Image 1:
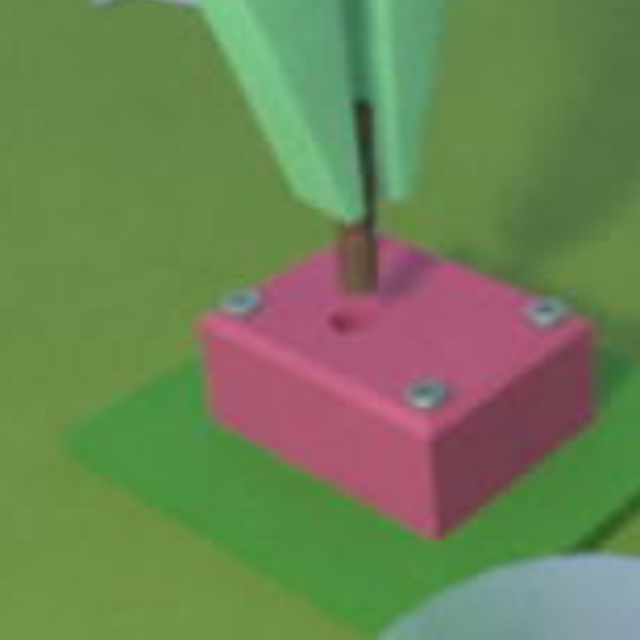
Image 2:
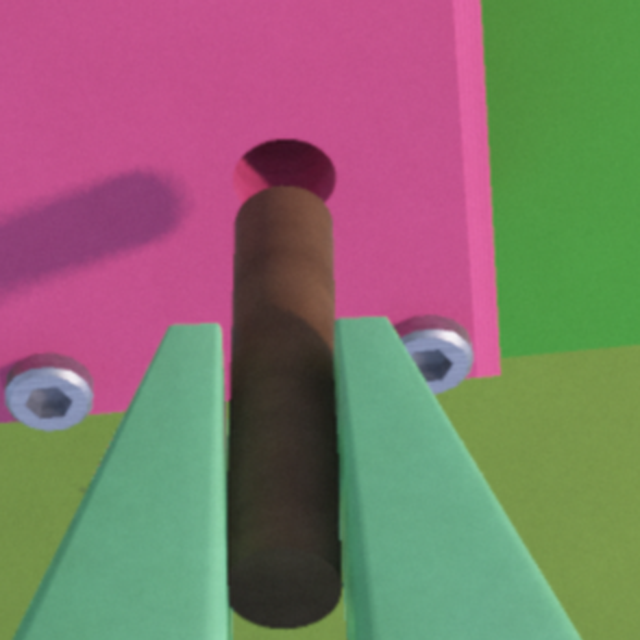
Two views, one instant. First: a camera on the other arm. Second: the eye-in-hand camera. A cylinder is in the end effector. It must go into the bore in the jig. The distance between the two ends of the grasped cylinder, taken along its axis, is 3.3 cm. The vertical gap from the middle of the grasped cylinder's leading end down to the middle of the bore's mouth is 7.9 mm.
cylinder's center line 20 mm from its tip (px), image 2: [283, 428]
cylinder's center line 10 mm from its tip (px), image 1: [356, 234]
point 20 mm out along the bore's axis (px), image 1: [341, 218]
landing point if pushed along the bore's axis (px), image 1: [362, 325]
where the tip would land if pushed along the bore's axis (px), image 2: [280, 151]
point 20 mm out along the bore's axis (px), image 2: [293, 378]
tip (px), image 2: [283, 225]

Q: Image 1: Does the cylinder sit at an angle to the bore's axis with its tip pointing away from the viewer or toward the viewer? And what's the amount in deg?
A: 2° away
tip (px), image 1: [358, 285]
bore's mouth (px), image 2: [284, 179]

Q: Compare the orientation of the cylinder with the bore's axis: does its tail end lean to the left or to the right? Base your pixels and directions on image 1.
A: right

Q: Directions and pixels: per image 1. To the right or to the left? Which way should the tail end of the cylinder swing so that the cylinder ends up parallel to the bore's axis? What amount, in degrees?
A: 3° left
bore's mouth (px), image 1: [351, 320]

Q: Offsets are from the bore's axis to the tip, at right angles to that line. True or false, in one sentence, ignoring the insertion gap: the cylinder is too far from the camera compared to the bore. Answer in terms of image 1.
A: False, it is not too far from the camera.

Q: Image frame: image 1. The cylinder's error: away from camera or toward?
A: Toward the camera.
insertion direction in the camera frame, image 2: [0.01, -0.71, 0.71]
